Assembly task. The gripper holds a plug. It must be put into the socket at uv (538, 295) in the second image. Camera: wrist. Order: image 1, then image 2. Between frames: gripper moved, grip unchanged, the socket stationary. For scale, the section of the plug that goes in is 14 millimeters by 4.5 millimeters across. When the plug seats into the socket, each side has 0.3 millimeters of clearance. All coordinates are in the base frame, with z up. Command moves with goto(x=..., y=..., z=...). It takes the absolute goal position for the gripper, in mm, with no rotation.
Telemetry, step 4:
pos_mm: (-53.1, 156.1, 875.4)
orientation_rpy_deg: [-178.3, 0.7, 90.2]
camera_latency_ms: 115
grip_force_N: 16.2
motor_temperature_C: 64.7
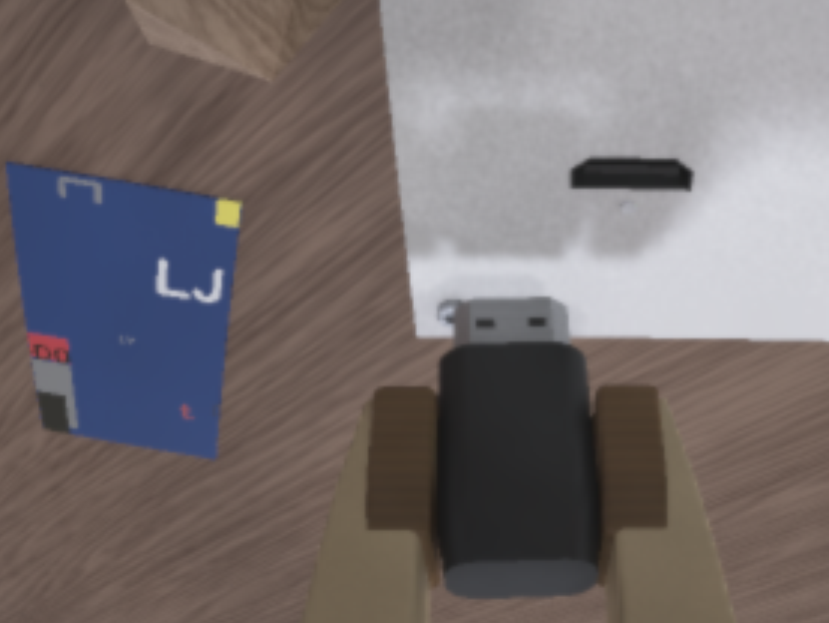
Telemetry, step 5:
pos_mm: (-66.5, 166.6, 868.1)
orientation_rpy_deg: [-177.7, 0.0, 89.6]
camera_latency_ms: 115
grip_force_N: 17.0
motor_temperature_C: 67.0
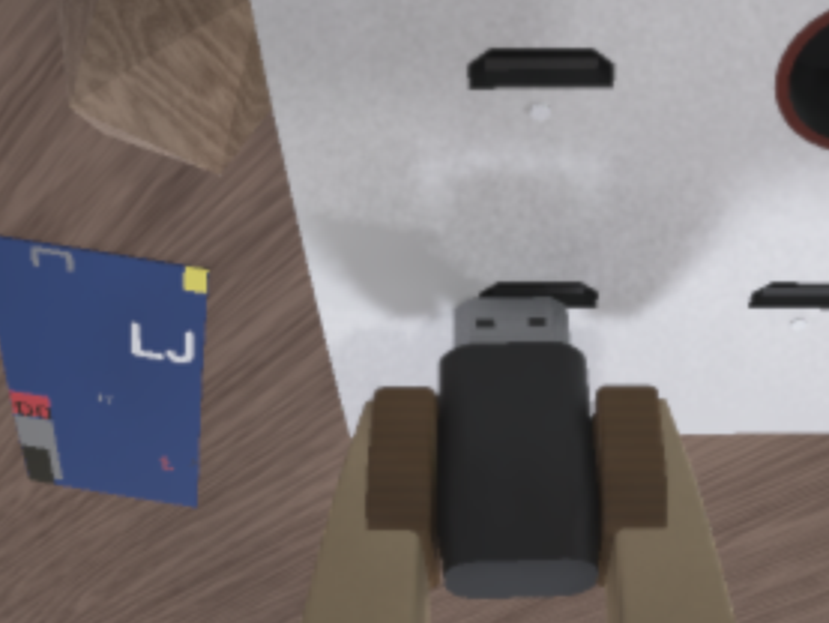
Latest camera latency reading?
115 ms
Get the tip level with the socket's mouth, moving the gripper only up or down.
goto(x=-66.5, y=166.6, z=867.8)
